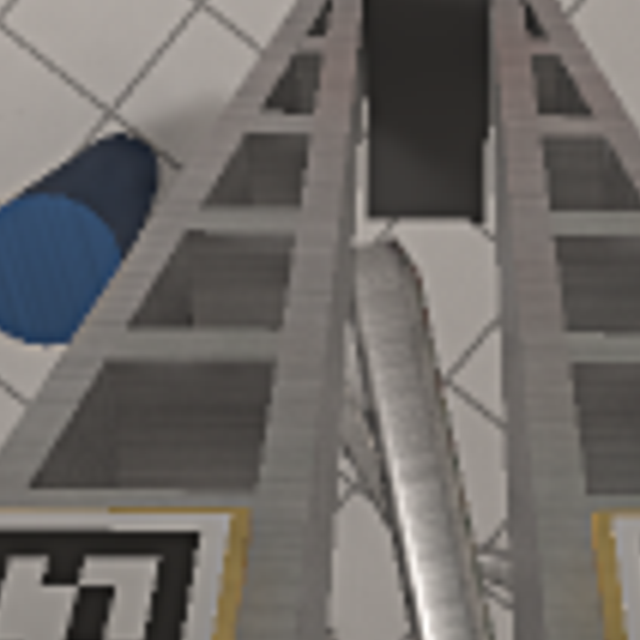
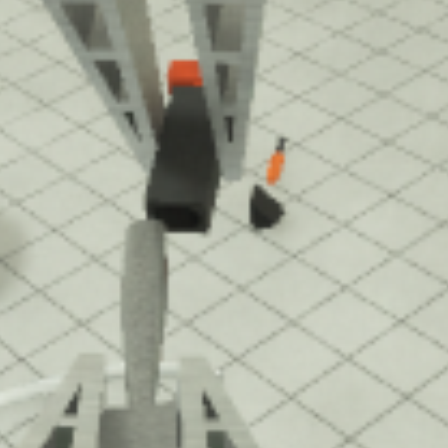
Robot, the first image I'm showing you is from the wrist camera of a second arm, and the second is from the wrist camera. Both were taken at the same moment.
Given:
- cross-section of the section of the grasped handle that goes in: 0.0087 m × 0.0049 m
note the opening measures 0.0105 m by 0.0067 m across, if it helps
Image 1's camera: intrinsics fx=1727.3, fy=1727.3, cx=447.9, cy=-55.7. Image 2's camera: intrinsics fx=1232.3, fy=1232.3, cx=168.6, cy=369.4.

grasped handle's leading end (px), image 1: (374, 242)
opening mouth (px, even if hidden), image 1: (425, 202)
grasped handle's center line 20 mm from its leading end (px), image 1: (410, 424)
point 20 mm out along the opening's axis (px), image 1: (423, 361)
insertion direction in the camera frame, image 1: [0.01, -0.96, -0.29]
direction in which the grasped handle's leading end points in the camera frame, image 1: [-0.21, -0.96, 0.20]
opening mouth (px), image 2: (176, 217)
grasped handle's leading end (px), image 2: (145, 225)
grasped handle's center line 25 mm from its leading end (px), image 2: (144, 267)
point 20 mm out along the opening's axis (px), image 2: (159, 289)
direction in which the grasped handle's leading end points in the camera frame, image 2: [-0.01, -0.43, 0.90]
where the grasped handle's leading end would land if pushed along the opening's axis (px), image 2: (149, 211)
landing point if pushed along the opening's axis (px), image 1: (374, 208)
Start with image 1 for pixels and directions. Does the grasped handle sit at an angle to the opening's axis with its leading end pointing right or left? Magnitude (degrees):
12° left
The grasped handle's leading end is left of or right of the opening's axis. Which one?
left
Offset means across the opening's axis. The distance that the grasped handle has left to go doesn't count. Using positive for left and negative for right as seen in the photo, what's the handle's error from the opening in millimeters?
+5.7 mm
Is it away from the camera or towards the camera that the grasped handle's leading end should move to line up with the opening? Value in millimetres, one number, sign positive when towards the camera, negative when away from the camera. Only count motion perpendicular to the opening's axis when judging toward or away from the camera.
-1.5
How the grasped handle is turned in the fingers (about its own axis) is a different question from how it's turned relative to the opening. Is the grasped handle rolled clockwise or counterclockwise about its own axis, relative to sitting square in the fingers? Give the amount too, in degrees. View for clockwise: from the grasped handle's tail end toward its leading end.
Unclear from this view: somewhere between 3° counterclockwise and 39° counterclockwise. A closer look or another angle would help.
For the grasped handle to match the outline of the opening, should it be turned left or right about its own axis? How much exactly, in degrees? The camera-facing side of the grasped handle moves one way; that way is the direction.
Hard to tell from this view: somewhere between 18° left and 18° right. I'd look again from closer, or from another side.
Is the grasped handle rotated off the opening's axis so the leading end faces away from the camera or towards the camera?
away
